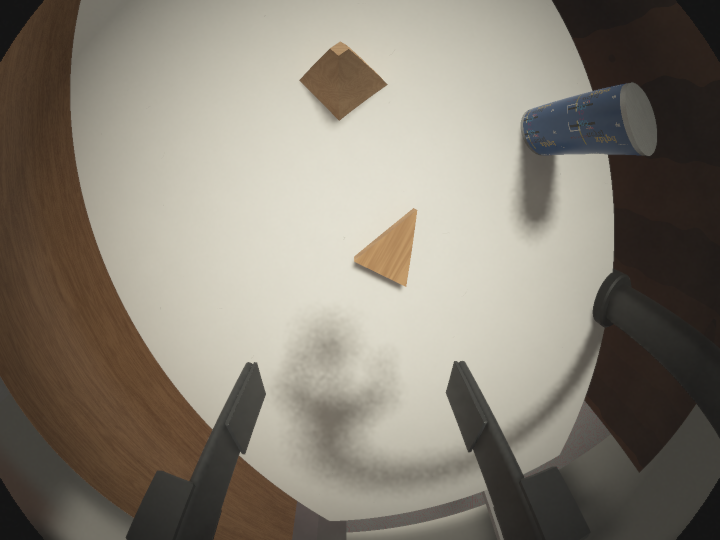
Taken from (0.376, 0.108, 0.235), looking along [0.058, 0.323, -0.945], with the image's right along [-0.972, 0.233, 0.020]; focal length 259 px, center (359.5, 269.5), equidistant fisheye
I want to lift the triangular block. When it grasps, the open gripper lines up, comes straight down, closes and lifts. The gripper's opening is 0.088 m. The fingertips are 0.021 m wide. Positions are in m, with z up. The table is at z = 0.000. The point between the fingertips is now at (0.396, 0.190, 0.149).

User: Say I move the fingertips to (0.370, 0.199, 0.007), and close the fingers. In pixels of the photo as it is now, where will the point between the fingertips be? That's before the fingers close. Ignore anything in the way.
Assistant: (384, 276)

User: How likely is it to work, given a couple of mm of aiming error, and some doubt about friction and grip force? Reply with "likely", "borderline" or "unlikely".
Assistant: borderline

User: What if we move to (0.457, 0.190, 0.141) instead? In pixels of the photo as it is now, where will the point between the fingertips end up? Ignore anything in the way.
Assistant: (245, 385)

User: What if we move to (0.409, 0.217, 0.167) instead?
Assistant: (343, 449)

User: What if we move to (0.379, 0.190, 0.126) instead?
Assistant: (387, 345)

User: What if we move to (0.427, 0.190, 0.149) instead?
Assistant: (293, 391)

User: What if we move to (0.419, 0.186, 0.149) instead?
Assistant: (306, 384)

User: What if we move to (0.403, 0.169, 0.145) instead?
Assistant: (327, 345)

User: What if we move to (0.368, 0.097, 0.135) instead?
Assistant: (368, 149)

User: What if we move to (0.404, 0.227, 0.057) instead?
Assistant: (357, 338)
